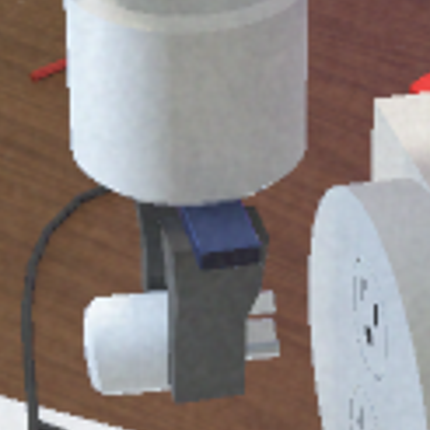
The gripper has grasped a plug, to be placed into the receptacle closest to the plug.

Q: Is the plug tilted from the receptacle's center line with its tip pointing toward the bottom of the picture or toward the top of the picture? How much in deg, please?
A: 2.8 degrees down
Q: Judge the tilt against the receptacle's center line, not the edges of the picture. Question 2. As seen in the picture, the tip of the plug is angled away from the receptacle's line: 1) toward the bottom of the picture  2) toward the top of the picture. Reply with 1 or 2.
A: 1
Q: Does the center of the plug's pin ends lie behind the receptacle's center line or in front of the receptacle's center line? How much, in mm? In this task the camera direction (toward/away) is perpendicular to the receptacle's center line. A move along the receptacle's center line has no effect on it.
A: Can't tell exactly from this view: somewhere between 8.0 mm in front and 9.0 mm behind. A closer look or another angle would help.
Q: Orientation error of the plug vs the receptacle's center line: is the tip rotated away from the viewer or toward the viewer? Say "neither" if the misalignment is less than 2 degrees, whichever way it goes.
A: Toward
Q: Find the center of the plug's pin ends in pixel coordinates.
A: (276, 330)
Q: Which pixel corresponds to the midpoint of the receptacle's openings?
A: (369, 317)
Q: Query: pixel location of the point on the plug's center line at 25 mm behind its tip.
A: (186, 338)
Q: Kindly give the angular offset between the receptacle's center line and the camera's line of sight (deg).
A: 75.7
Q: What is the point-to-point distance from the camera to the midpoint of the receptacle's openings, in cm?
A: 58.1 cm
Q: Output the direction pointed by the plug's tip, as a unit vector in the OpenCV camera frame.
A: [0.99, -0.11, -0.08]
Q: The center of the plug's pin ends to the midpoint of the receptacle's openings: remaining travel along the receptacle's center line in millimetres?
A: 26.6 mm
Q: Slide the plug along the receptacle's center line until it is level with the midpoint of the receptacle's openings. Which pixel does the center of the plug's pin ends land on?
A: (369, 317)
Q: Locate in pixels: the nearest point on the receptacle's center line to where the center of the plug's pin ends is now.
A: (276, 330)
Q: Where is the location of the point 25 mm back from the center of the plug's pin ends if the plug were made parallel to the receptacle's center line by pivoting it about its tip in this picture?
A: (187, 343)
